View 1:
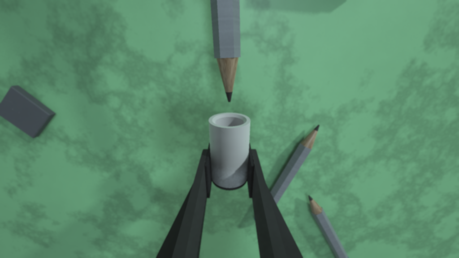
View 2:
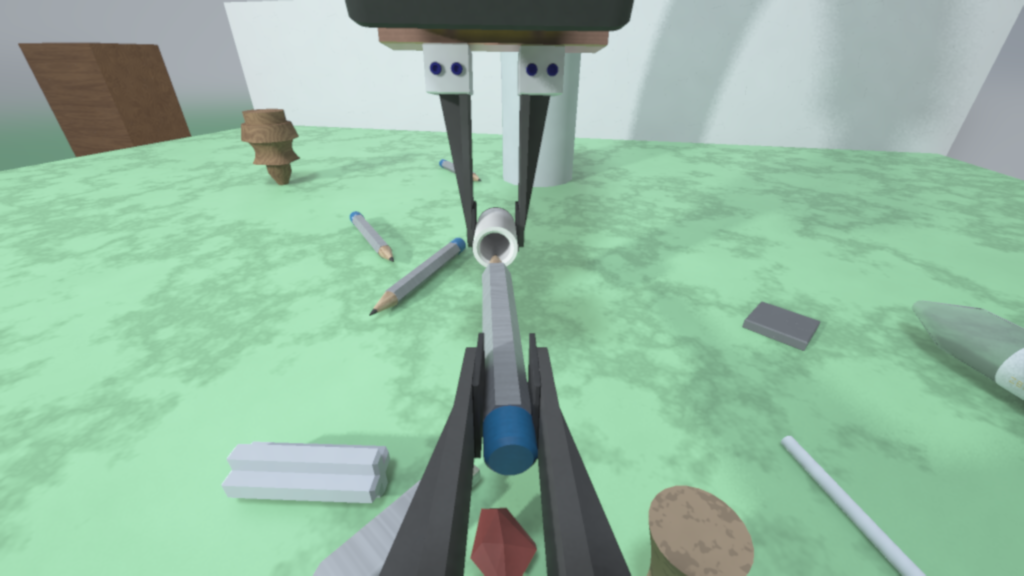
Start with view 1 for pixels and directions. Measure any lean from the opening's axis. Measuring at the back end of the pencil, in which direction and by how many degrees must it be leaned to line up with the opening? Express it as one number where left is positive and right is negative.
-2°
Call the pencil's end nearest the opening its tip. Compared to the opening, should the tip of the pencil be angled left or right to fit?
Left.
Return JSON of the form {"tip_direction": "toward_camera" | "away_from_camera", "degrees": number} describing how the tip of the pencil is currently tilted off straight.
{"tip_direction": "toward_camera", "degrees": 2}
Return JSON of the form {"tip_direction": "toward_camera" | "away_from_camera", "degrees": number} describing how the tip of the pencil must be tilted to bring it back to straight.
{"tip_direction": "away_from_camera", "degrees": 2}
